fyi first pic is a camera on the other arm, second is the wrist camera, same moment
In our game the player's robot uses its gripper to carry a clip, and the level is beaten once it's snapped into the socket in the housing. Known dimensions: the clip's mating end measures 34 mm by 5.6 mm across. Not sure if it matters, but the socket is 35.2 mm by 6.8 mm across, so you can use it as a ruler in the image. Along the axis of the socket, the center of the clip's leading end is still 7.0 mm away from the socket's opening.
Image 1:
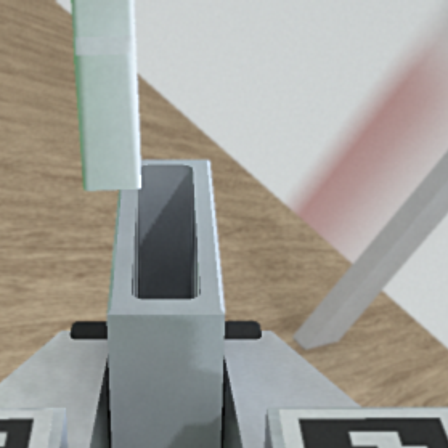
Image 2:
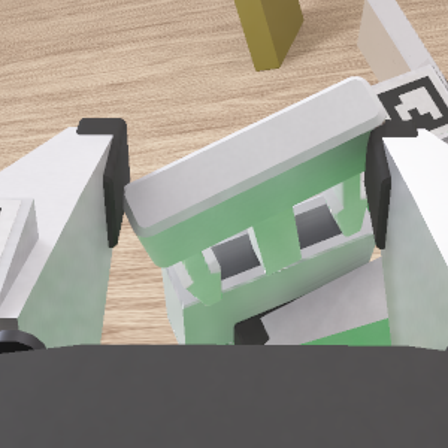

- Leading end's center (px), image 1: (114, 157)
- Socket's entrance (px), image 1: (165, 223)
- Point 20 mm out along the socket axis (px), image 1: (165, 40)
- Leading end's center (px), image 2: (277, 255)
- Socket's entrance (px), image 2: (271, 242)
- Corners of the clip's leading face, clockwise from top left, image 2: (192, 280), (347, 203), (362, 229), (206, 307)
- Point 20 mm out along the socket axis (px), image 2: (277, 191)
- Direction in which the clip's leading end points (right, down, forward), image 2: [0.10, 0.40, 0.91]
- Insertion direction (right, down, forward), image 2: [-0.03, 0.49, 0.87]
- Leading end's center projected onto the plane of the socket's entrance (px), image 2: (275, 271)
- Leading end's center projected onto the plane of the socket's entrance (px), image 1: (116, 217)
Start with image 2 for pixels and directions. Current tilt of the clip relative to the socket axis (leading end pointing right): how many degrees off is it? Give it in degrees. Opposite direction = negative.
7.2
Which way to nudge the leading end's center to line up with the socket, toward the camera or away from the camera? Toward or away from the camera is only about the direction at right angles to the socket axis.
Away
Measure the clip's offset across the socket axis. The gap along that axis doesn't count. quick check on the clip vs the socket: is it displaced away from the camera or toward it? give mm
toward the camera, 6 mm
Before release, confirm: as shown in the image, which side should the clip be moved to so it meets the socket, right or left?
Left
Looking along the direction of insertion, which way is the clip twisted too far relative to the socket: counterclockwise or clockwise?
counterclockwise
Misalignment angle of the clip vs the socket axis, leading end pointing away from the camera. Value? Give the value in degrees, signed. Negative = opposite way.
6.4
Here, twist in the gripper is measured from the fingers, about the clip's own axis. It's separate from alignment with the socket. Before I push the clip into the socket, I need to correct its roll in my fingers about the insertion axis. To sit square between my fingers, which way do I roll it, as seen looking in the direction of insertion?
Clockwise
